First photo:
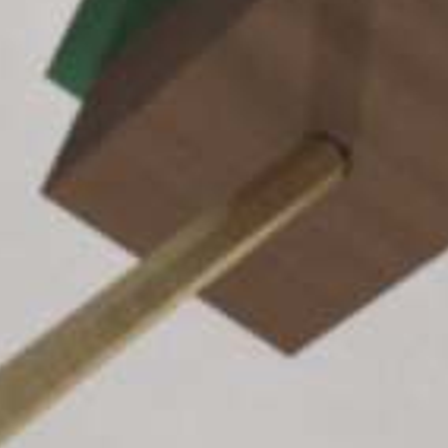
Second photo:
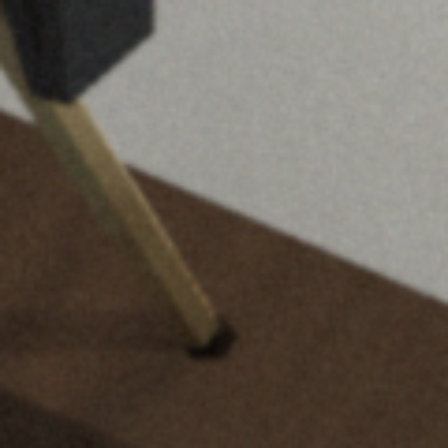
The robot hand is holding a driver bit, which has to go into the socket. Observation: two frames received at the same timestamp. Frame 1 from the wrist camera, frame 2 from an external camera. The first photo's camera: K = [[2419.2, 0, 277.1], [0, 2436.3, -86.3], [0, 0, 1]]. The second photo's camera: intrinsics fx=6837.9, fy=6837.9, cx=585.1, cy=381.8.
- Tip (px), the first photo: (324, 157)
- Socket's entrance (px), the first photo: (322, 155)
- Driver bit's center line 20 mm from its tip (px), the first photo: (179, 268)
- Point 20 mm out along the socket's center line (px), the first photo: (251, 348)
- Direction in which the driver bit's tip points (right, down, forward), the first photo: [0.56, -0.34, 0.75]
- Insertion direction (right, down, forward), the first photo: [0.29, -0.67, 0.69]
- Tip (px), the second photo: (194, 326)
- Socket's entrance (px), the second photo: (205, 336)
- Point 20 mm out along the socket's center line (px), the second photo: (218, 182)
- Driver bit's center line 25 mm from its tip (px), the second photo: (131, 227)
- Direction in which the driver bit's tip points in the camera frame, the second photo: [0.15, 0.32, 0.94]
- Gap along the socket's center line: 1.0 mm
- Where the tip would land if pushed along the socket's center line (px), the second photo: (193, 333)
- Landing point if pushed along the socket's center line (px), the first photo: (327, 148)
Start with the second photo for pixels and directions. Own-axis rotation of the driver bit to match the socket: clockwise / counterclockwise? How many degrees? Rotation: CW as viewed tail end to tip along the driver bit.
11° counterclockwise
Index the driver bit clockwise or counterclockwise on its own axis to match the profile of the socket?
Counterclockwise
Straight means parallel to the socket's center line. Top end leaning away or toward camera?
toward
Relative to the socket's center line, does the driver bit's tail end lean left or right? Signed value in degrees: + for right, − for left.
-13
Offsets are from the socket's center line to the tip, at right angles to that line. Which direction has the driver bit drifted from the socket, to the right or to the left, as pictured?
It has drifted to the left.
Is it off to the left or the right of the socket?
left
